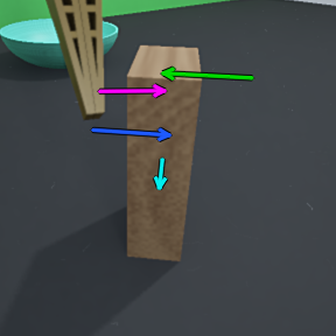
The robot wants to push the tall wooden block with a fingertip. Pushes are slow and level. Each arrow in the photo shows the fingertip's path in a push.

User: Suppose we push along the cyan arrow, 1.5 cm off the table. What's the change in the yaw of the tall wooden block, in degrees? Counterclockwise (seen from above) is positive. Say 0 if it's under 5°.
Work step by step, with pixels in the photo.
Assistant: The push goes from (162, 159) to (159, 187).
In the photo, it goes mostly down.
The center of mass is at (161, 156). Projected to the push's height, it's at (157, 209).
The push's line passes through the center of mass.
Pushing down, through the center of mass, slides it with almost no turn.
Answer: 0
